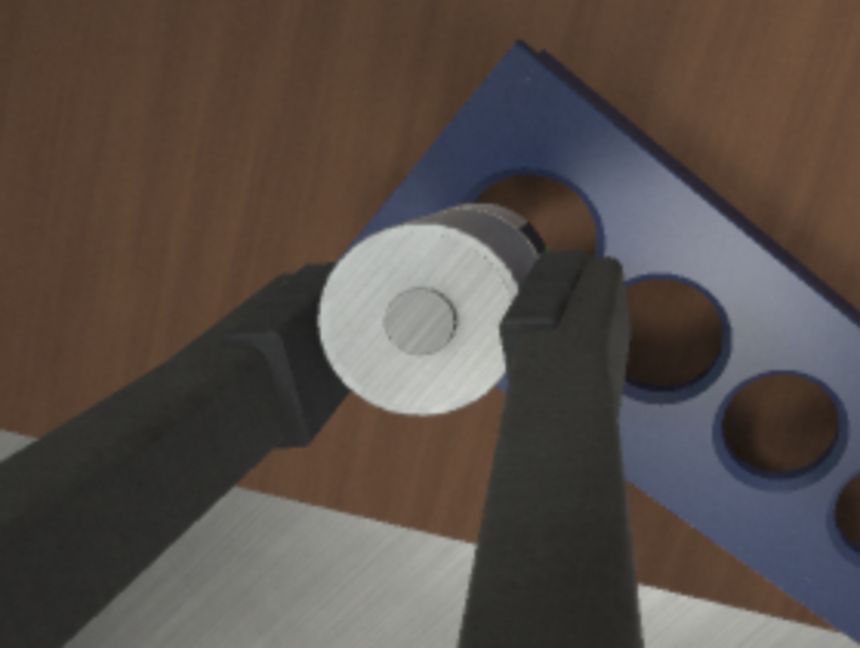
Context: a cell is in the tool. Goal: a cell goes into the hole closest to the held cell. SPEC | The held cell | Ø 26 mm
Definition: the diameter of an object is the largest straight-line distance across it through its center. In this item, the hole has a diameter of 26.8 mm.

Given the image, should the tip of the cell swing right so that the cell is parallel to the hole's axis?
Yes

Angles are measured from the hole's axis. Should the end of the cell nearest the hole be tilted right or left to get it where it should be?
right

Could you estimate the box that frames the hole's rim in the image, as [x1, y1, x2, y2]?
[462, 177, 595, 300]

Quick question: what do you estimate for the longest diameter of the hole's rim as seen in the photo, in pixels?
134 px

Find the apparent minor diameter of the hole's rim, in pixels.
121 px

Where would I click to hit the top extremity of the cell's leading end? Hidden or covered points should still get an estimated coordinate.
[474, 203]

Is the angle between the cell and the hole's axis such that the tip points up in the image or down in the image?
Down

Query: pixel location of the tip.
[479, 273]

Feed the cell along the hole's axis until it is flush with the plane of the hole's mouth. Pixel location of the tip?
[504, 240]

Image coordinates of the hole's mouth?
[529, 240]
